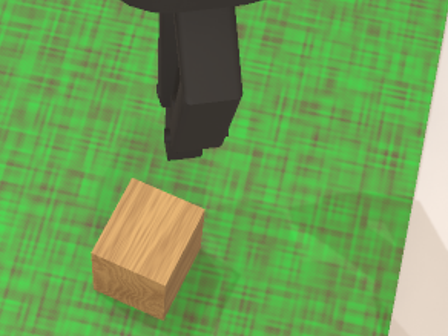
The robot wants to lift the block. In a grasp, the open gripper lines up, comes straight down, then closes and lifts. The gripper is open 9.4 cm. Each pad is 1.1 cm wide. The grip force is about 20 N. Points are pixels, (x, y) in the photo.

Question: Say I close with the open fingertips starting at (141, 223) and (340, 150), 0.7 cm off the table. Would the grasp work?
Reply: No
